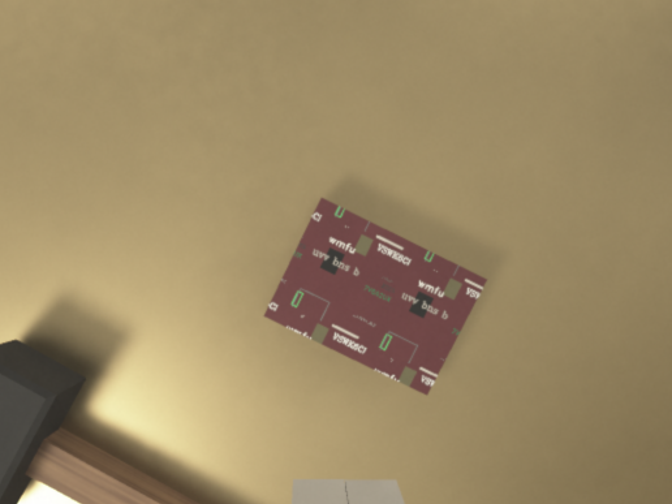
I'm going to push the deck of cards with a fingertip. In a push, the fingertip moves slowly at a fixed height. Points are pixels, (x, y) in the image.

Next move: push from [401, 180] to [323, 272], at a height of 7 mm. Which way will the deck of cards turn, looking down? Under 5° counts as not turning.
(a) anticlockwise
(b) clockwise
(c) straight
a
